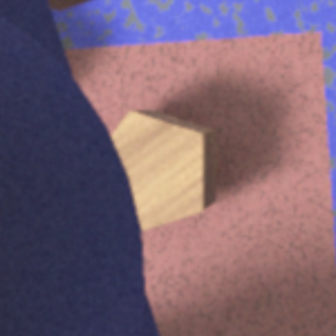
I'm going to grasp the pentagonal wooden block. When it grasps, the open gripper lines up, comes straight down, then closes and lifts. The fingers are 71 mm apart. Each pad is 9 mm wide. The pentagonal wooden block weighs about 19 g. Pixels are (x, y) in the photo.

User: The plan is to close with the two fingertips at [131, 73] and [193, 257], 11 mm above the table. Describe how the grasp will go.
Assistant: It's held firmly, and lifts cleanly.
